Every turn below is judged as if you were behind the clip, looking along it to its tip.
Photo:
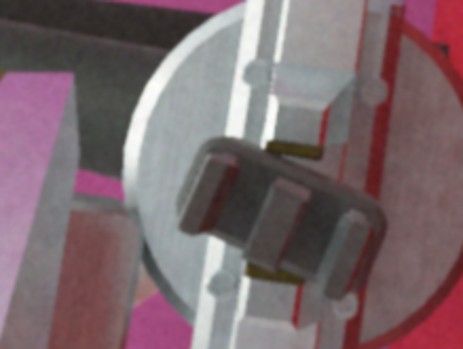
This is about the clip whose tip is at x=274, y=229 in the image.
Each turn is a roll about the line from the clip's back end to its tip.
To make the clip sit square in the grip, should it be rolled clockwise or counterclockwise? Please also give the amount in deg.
Clockwise, 15.1 degrees
